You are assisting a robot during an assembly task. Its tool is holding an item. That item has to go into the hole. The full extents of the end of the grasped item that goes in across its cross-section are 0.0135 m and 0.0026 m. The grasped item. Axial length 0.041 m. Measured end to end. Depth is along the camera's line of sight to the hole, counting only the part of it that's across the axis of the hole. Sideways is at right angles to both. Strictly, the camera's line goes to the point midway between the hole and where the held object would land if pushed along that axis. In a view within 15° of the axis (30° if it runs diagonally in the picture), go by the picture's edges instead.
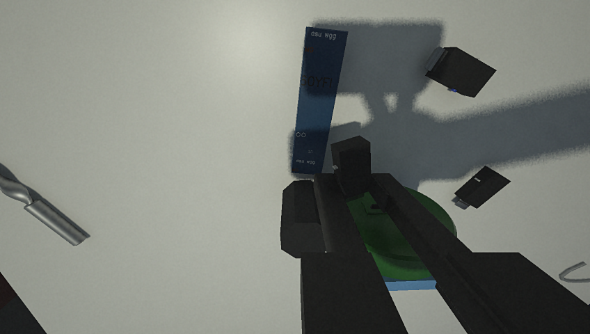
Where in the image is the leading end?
(354, 198)
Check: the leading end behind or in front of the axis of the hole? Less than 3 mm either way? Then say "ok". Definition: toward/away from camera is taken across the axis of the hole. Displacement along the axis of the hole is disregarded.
in front
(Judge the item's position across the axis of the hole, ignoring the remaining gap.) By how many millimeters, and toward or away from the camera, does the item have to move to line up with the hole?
9.1 mm away from the camera.
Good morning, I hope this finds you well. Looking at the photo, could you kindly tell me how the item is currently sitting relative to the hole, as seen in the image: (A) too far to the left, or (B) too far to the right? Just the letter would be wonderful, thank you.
A
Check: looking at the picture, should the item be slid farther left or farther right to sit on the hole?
Farther right
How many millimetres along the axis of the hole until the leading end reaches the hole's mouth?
8.5 mm
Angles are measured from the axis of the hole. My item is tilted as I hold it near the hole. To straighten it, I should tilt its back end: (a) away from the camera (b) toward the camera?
a
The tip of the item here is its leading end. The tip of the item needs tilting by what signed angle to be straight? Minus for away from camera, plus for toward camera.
+6°
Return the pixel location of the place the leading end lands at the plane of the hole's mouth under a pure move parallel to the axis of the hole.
(352, 208)
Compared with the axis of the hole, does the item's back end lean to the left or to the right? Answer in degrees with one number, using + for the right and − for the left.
-8
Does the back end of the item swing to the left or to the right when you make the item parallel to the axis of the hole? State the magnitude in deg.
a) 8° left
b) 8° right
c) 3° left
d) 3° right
b
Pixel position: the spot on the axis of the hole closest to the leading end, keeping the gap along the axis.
(383, 196)
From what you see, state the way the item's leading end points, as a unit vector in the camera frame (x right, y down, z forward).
[0.21, 0.84, 0.51]
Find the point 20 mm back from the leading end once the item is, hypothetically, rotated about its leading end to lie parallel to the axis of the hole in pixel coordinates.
(357, 172)
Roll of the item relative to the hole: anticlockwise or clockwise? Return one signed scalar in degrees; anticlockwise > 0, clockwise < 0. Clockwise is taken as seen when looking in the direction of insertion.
+13
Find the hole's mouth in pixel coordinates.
(381, 206)
